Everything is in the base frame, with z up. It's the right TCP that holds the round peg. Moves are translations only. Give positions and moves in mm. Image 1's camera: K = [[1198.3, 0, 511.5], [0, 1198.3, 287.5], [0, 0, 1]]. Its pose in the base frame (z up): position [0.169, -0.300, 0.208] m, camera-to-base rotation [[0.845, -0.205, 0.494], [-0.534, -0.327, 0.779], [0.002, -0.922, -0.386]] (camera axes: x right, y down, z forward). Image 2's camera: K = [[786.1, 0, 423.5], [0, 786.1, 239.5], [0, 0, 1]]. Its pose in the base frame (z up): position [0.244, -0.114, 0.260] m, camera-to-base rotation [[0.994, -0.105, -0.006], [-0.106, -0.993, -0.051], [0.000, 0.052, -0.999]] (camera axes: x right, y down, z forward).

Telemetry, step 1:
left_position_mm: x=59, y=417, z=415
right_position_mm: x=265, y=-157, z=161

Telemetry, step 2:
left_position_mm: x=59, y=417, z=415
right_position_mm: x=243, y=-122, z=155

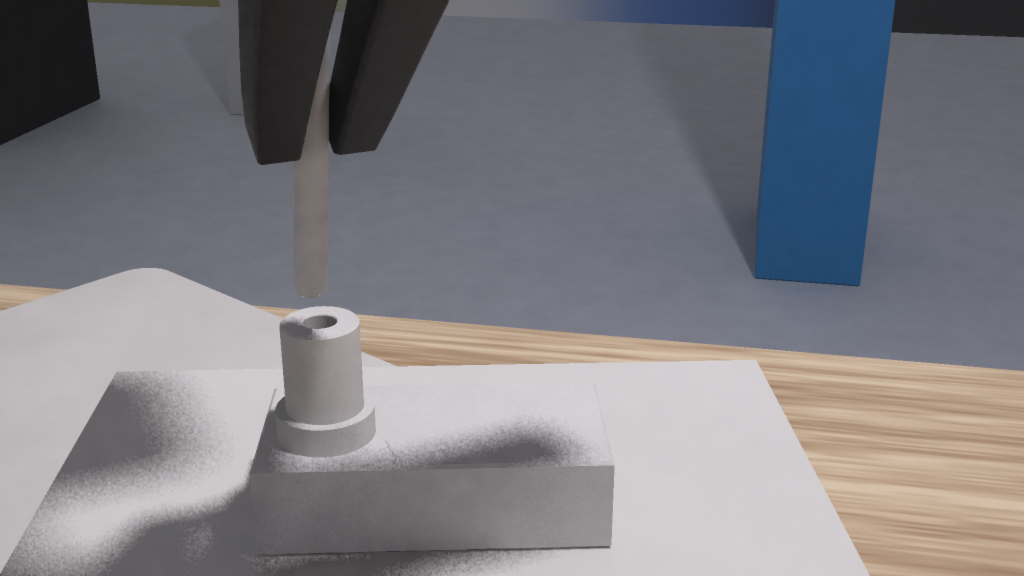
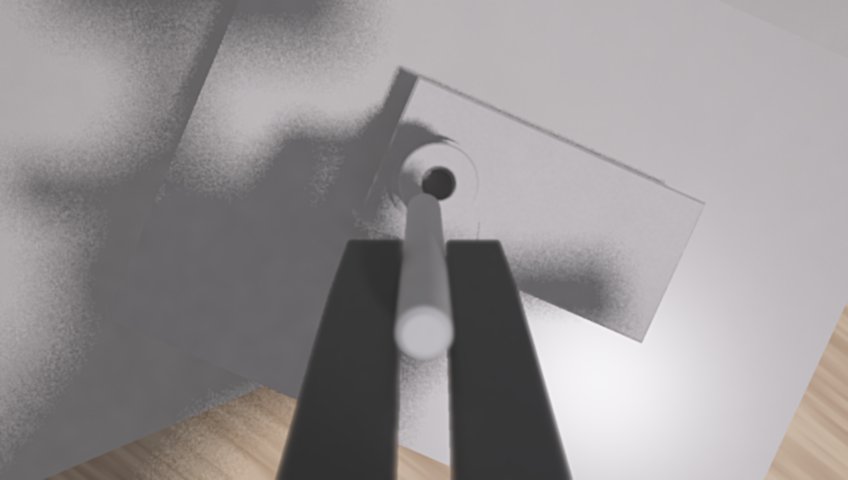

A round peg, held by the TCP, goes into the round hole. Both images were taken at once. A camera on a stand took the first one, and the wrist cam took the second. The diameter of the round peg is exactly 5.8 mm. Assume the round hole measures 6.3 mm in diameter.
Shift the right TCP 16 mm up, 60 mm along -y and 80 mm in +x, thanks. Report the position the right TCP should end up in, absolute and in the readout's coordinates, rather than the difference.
x=323, y=-182, z=171

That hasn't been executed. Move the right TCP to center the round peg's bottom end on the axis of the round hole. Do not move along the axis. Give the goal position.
x=246, y=-118, z=155

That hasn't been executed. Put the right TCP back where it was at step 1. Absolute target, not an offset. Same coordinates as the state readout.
x=265, y=-157, z=161
